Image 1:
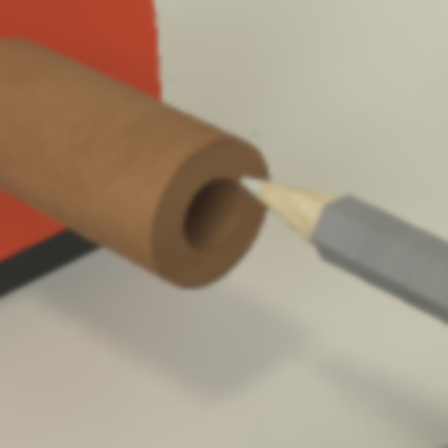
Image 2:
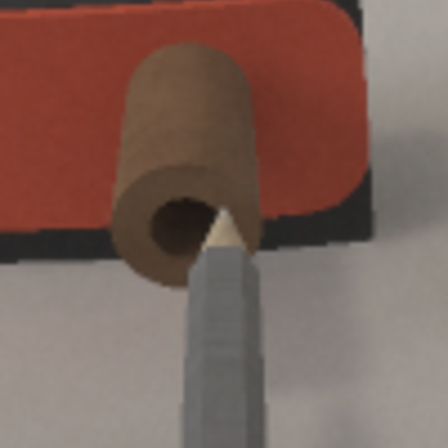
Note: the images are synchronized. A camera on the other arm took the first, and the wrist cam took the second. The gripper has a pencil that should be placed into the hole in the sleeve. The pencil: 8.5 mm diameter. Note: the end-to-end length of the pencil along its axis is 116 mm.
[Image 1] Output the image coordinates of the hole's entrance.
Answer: (212, 214)
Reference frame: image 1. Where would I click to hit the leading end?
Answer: (243, 180)
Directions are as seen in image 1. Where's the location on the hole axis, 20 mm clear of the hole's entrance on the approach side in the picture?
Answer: (330, 274)
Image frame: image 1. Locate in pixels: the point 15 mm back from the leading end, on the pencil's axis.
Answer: (329, 223)
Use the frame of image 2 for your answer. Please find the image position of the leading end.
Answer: (223, 209)
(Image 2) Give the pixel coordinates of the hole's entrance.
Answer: (186, 228)
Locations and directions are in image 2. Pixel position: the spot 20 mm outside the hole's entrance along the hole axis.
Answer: (184, 308)
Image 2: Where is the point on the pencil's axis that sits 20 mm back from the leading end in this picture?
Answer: (223, 288)
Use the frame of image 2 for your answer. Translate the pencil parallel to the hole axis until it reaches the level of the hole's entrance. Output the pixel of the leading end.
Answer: (223, 209)
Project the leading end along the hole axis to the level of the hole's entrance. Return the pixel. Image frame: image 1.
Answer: (242, 180)
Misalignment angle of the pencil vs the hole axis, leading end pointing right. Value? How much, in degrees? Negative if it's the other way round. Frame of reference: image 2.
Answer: 0.8
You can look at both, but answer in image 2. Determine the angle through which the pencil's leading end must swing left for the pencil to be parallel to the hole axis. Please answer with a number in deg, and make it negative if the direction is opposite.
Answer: 0.8
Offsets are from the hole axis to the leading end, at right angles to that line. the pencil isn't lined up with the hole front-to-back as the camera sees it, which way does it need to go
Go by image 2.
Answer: back, away from the camera
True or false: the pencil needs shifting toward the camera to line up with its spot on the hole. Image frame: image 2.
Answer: False
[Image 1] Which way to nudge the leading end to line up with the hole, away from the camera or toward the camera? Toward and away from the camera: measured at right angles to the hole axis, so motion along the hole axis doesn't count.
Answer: Toward
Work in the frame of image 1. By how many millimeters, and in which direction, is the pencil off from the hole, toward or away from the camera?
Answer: 2.2 mm away from the camera
